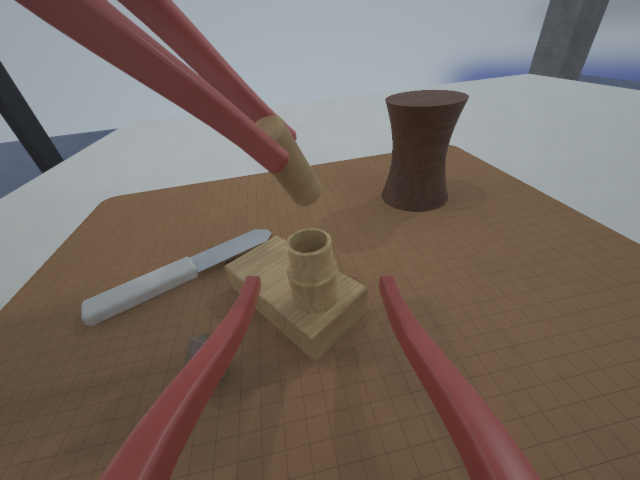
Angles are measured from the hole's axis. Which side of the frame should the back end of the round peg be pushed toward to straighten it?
Right
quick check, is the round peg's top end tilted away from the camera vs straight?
no
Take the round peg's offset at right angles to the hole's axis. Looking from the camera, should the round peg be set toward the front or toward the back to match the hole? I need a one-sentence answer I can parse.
It should be set toward the front.
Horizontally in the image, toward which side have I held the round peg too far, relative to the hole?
The right.
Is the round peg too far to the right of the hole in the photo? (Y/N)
Y
